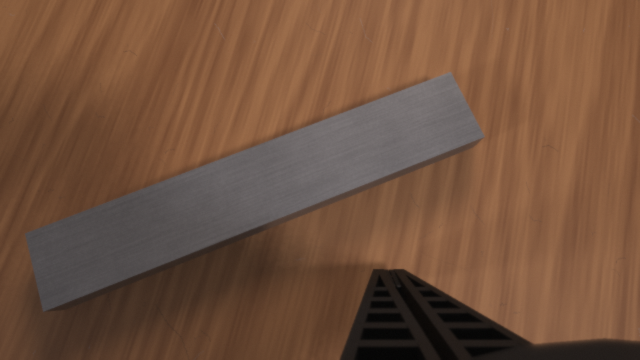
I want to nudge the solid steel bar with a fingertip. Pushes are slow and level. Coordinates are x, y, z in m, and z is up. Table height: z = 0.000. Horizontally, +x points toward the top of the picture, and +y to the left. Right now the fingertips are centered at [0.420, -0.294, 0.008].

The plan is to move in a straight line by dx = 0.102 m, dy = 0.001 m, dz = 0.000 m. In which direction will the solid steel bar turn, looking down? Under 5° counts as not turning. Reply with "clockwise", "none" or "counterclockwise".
counterclockwise

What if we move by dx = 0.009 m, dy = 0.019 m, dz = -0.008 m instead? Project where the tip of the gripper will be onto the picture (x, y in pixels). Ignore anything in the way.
[334, 258]
